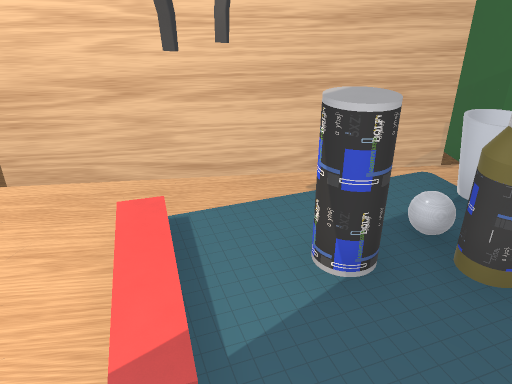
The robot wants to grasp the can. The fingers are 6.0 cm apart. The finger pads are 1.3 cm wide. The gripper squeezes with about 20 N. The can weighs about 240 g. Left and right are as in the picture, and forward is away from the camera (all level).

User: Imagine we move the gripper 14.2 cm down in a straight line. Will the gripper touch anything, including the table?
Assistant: No.
